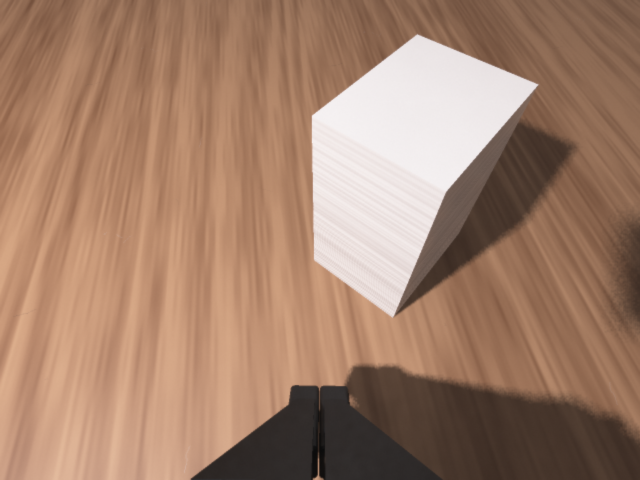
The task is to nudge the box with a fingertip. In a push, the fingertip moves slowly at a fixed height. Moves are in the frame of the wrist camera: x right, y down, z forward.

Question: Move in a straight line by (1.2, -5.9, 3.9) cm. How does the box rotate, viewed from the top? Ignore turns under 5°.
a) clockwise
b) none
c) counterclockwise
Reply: a
